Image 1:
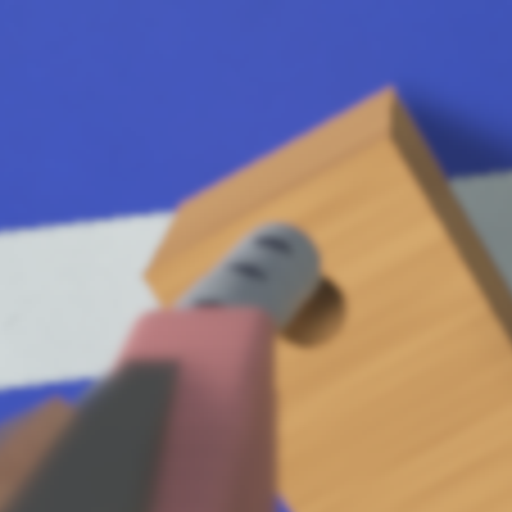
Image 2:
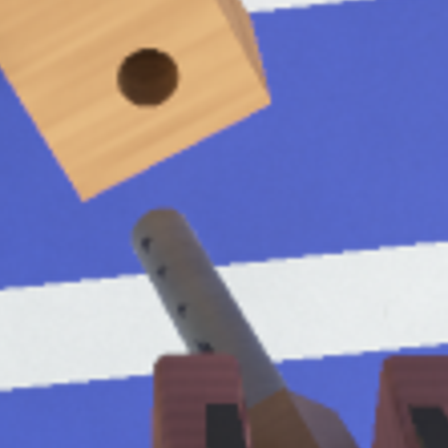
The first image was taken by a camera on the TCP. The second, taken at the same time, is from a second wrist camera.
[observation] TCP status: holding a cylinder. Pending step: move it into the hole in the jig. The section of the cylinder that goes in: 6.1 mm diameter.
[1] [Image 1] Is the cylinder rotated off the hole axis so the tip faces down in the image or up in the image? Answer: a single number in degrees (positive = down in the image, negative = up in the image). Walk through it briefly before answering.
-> Tip at (281, 262)
10 mm back along its center line: (241, 304)
If it were straight, that would be at (270, 301)
The difference has a component of 3.7 px down in the image
At about 14.7 px/mm, that's 3.7 / 14.7 = 0.3 mm
Its rear end leans asin(0.3 / 10) = 2° that way, so its tip points up in the image
=> -2

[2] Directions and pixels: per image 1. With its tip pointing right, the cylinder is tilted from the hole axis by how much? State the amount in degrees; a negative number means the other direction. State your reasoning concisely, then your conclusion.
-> Tip at (281, 262)
10 mm back along its center line: (241, 304)
If it were straight, that would be at (270, 301)
The difference has a component of 29.4 px left
At about 15.44 px/mm, that's 29.4 / 15.44 = 1.9 mm
Its rear end leans asin(1.9 / 10) = 11° that way, so its tip points right
=> 11

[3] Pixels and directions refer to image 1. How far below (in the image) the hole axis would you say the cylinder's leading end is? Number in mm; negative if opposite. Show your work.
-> Tip at (281, 262), hole at (306, 309)
Gap along the axis ≈ 18.9 mm
Pushed straight in, it lands at (297, 203)
Its miss has a component of 106.5 px up in the image
Scale that way ≈ 11.91 px/mm
Offset = 106.5 / 11.91 = 8.9 mm
=> -8.9
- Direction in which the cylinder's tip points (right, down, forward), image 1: [0.10, -0.24, 0.97]
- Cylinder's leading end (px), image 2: (159, 234)
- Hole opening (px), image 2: (148, 78)
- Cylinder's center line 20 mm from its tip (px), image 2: (211, 324)
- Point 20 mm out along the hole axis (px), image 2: (156, 156)
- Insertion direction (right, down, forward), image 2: [0.01, -0.56, 0.83]
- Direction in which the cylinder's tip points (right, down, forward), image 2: [-0.18, -0.53, 0.83]
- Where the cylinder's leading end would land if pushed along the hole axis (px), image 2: (151, 155)

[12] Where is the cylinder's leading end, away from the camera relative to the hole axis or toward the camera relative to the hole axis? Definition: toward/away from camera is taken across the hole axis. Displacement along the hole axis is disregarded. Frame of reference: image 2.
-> Away
